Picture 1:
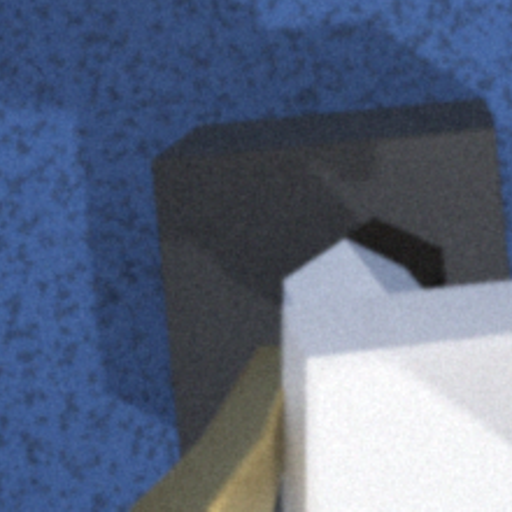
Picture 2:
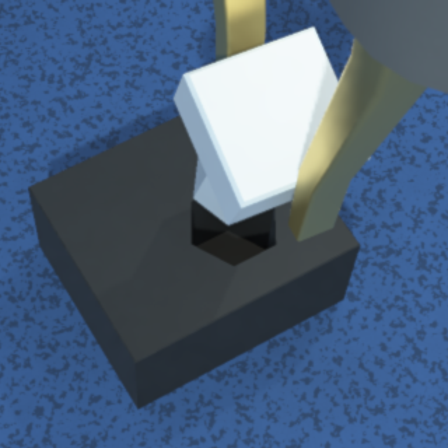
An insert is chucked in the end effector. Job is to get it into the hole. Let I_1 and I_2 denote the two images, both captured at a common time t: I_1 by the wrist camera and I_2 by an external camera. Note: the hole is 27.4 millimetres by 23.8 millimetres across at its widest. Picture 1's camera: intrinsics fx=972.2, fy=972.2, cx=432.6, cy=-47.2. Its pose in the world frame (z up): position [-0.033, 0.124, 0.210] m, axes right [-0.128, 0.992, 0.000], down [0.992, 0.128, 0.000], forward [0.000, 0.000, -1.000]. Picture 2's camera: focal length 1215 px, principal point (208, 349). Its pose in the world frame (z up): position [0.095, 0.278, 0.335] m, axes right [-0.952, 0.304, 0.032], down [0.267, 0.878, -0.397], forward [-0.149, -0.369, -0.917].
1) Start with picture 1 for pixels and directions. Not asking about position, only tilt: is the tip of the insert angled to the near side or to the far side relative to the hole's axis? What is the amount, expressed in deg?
3.8° to the far side

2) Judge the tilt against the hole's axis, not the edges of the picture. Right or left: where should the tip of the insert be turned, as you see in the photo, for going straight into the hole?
right

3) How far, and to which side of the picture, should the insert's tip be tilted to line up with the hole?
17.0° to the right

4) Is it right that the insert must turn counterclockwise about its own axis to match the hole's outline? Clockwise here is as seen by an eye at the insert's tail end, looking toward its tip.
Yes

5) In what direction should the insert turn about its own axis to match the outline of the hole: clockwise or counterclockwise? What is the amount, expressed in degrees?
5.5° counterclockwise
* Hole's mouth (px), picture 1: (380, 292)
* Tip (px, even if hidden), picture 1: (343, 307)
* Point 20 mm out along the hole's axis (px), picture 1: (373, 336)
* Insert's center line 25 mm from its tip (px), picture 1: (380, 367)
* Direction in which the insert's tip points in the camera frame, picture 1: [-0.30, 0.00, 0.95]
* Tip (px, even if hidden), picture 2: (231, 184)
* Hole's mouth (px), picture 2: (233, 223)
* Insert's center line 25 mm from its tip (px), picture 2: (249, 158)
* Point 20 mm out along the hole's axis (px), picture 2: (237, 186)
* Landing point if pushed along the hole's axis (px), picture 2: (229, 205)
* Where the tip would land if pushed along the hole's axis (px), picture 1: (349, 284)

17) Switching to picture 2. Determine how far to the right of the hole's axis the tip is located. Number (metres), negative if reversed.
-0.002
